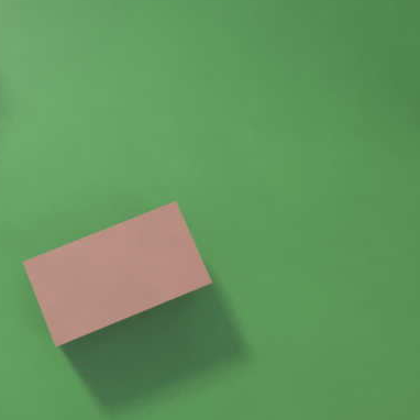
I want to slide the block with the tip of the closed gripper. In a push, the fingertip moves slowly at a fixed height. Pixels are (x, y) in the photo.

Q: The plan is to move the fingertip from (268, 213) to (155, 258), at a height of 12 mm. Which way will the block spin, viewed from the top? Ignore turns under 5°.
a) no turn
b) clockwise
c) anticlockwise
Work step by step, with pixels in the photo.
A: In the photo, it goes mostly left.
The center of mass is at (114, 275).
The push's line passes through the center of mass.
Pushing left, through the center of mass, slides it with almost no turn.
Answer: a
